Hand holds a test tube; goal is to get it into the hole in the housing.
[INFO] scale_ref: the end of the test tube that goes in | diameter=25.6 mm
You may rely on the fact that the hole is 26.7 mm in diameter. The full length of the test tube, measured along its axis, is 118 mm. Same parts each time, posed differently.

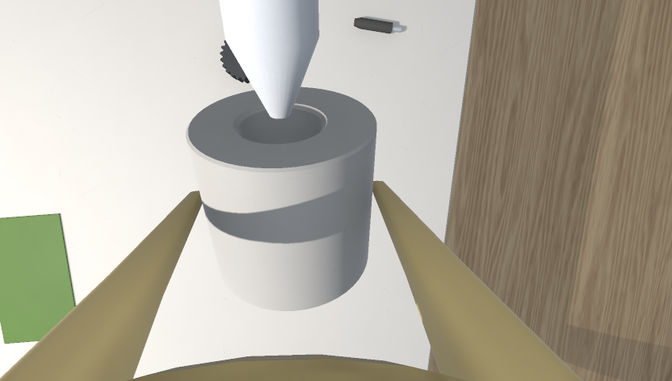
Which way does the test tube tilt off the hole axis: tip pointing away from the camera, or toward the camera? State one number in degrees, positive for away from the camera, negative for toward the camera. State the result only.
0

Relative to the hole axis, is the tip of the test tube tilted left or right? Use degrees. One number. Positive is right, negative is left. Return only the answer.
0

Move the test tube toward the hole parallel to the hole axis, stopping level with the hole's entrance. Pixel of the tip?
(280, 121)

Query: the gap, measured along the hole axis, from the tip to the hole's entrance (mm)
2.4 mm

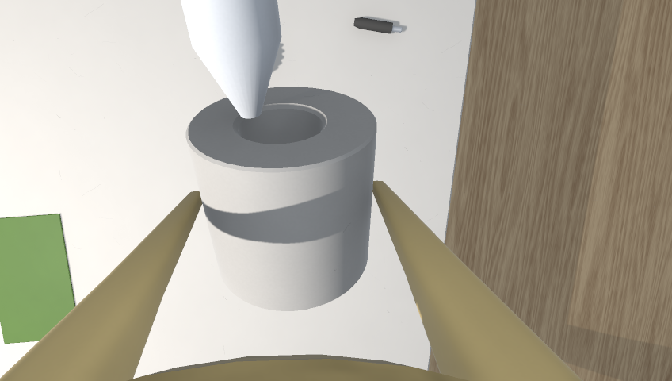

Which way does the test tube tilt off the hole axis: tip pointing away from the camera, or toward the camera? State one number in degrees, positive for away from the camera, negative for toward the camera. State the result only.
-2

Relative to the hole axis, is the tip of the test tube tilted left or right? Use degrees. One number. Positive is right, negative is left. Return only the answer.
2

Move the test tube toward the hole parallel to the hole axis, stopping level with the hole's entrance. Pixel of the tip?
(250, 115)

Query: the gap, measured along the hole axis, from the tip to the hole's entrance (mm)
0.3 mm

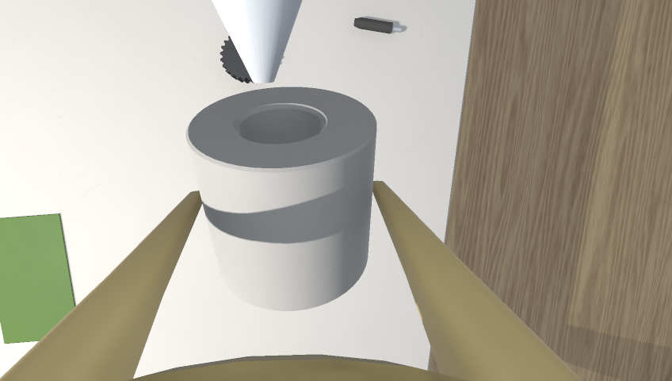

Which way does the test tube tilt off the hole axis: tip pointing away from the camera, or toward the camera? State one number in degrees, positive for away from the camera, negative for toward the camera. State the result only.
-10

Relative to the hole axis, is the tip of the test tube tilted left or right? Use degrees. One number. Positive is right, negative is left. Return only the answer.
-2

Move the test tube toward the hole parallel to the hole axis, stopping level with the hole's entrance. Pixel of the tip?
(267, 117)

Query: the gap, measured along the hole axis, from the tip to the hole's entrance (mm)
11.8 mm

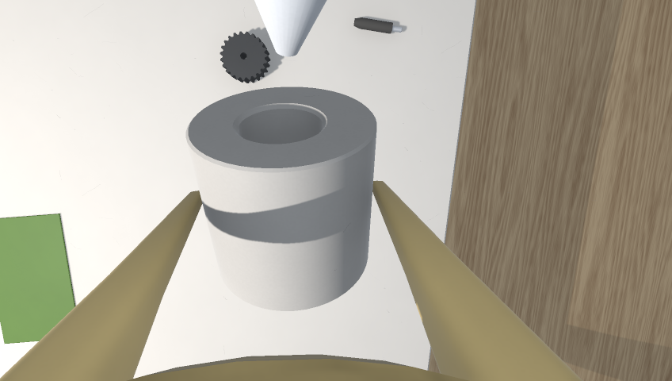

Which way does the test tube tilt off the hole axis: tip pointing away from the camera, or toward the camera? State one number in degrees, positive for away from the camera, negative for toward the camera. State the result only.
12

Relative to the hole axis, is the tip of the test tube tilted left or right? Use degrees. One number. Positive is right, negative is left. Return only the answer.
-6

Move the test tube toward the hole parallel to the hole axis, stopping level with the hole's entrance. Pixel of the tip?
(291, 119)

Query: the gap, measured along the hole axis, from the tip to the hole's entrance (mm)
21.2 mm

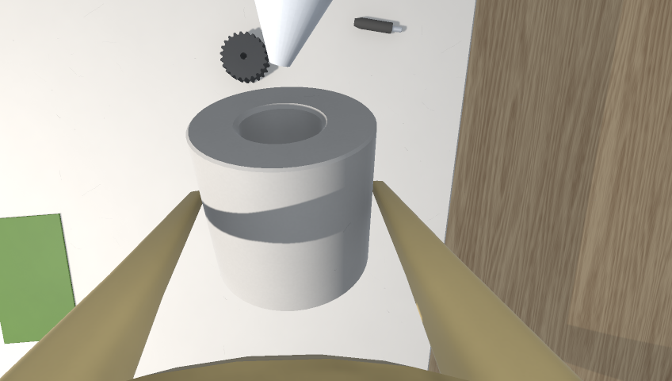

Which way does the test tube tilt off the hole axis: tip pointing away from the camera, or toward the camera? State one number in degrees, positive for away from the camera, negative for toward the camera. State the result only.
-6

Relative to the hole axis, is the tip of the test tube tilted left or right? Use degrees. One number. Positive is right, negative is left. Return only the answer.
-14

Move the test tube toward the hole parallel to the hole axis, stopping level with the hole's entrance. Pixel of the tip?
(283, 113)

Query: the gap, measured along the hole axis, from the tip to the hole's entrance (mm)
16.1 mm

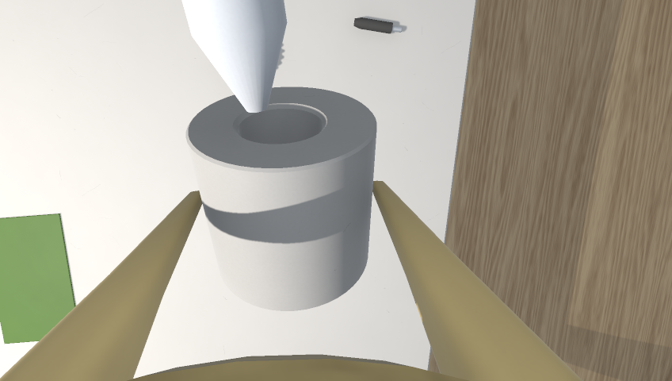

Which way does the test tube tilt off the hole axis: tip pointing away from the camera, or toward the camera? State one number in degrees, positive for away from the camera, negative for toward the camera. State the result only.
-3

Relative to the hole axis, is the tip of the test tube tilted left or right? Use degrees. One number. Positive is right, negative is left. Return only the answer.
5

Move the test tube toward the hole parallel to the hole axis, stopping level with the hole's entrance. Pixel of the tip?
(258, 124)

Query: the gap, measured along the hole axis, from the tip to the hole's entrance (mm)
5.1 mm

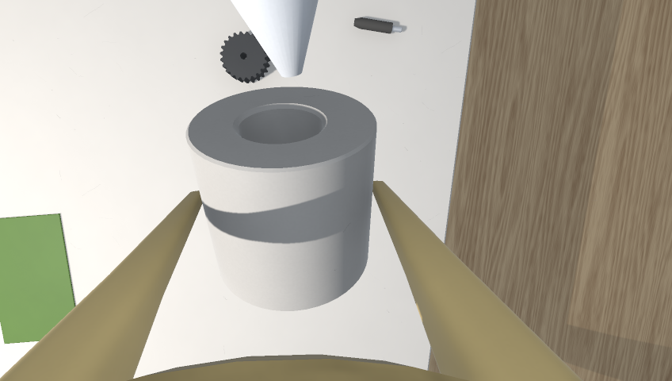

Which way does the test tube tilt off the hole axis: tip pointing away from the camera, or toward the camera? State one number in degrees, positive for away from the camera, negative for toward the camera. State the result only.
-3

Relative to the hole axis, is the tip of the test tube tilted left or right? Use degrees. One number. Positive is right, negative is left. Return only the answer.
7

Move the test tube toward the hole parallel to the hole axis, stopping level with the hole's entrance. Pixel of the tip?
(294, 115)

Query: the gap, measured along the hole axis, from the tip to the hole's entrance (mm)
13.6 mm

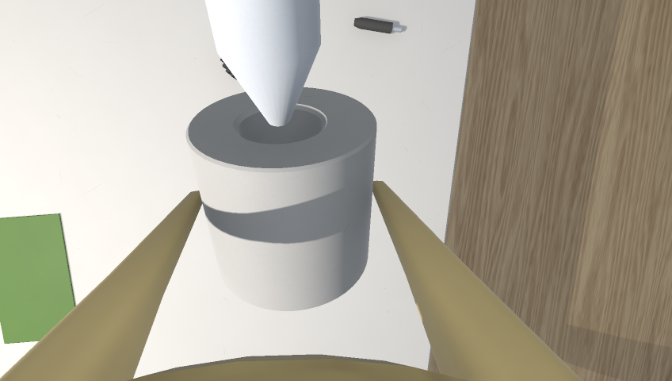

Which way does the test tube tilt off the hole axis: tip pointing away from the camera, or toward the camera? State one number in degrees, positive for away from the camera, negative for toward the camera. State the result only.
11

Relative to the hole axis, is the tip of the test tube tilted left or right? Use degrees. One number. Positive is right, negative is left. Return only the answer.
2

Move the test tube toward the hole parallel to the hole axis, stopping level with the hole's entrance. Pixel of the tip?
(280, 133)

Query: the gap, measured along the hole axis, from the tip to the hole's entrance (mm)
4.5 mm
